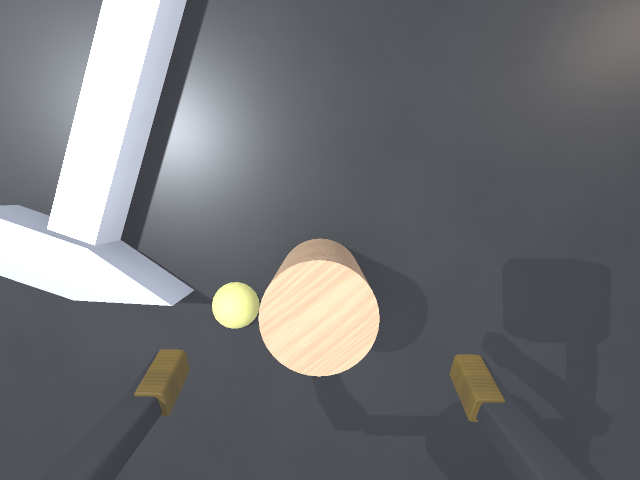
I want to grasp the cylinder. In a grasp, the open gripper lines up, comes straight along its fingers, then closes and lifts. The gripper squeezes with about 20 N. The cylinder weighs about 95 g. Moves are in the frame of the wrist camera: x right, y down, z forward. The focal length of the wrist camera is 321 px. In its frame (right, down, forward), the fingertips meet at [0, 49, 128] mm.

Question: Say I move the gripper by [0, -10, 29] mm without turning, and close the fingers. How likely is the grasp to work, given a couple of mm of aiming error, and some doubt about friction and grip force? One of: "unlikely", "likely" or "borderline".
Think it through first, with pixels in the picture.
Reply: Open fingertips: [211, 317] and [426, 321]
Their height above the table: 57 mm
Way in: clear.
The fingers overlap it by 19 mm from their tips.
Width at the pads: 51 mm
Once gripped, the pads press on it about 5° from head-on.
Weight: about 95 g
Center of mass: [319, 294]
The pads can hold that.
Answer: likely

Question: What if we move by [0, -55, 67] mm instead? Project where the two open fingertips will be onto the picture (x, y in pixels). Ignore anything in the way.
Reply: [233, 227] and [406, 230]

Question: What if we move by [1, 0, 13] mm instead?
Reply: [202, 349] and [441, 353]
